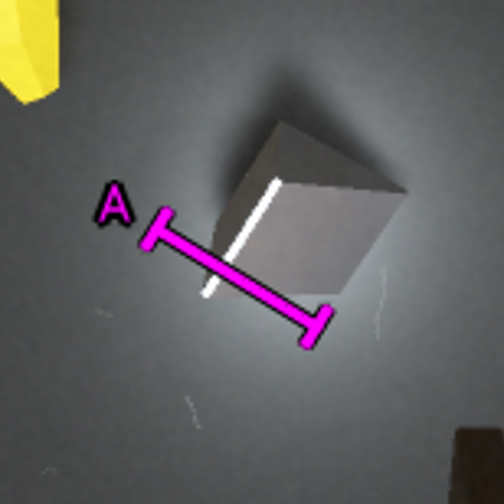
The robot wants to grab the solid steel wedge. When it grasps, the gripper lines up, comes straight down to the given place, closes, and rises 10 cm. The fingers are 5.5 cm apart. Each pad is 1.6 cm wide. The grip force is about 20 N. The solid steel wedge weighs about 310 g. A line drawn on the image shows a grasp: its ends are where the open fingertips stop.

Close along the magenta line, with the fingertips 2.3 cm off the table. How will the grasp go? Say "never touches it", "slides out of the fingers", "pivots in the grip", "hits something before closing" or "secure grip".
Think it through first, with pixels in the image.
Open fingertips: [156, 229] and [316, 326]
Way in: clear.
The fingers overlap it by 1.8 cm from their tips.
Width at the pads: 2.1 cm
Once gripped, the pads press on it about 25° from head-on.
Weight: about 310 g
Center of mass: [291, 218], 1.9 cm horizontally from the middle of where it's gripped
That's more twist than the pads can resist.
Answer: pivots in the grip
